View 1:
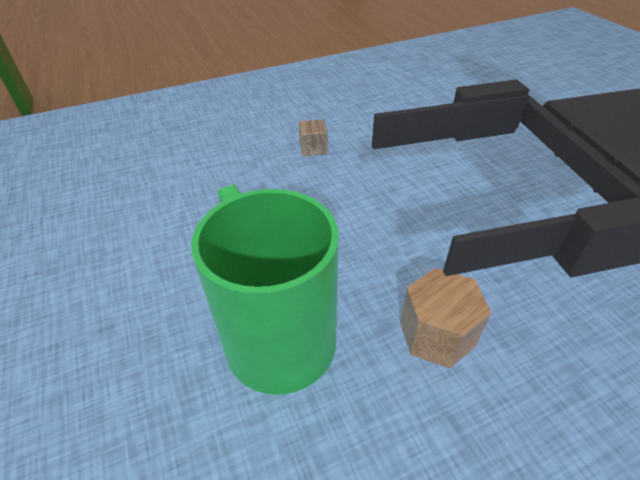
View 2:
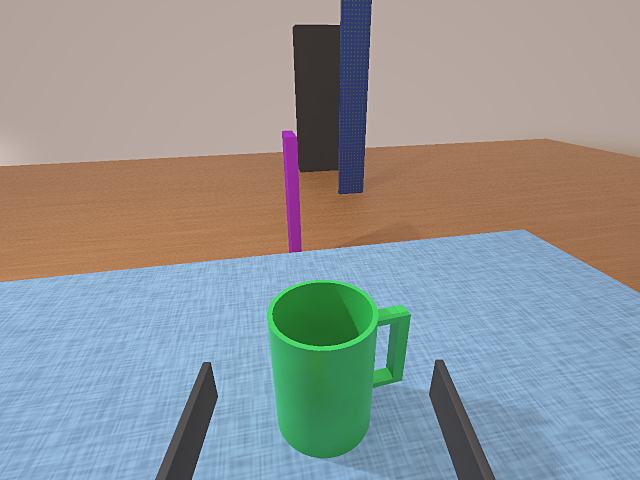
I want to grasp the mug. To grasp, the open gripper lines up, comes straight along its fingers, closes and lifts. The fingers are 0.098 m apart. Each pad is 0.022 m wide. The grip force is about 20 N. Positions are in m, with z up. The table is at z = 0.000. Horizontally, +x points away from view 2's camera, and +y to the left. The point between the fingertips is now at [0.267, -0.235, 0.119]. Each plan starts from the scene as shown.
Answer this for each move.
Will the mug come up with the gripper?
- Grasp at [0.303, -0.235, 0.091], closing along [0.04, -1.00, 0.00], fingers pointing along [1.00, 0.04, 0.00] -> No.
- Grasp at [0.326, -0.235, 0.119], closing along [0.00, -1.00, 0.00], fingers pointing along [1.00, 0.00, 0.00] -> No.
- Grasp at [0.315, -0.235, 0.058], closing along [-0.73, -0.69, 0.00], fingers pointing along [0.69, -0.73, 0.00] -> No.
